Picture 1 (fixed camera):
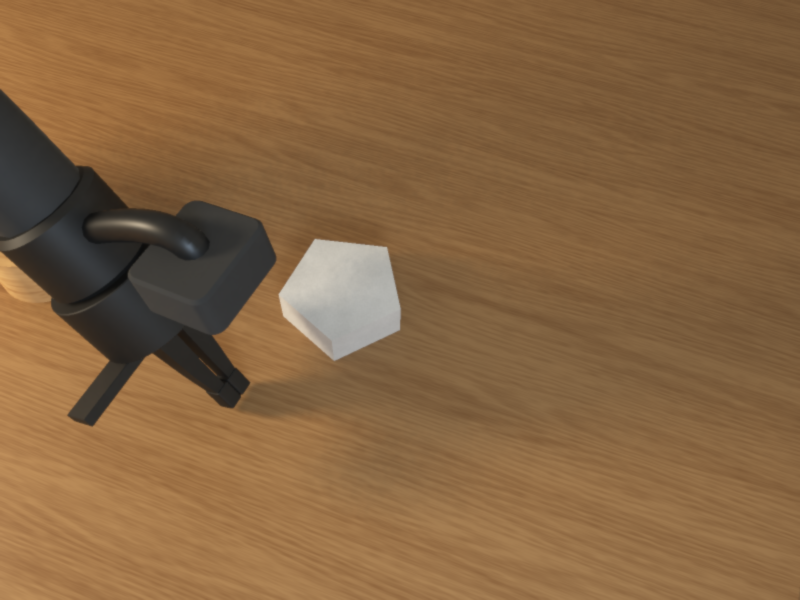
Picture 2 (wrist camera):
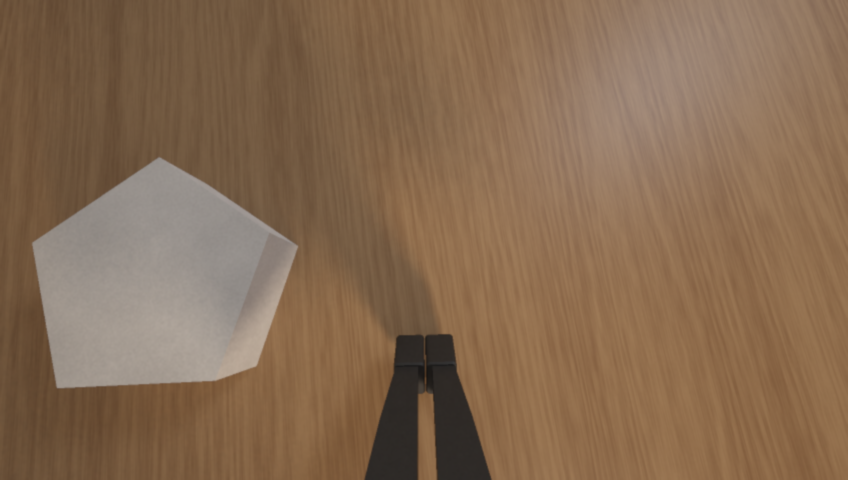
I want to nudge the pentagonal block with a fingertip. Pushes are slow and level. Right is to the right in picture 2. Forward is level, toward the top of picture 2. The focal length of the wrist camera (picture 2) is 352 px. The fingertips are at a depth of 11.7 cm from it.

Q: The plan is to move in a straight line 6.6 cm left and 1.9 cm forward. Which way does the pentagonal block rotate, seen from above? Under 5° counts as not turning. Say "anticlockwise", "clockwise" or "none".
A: none
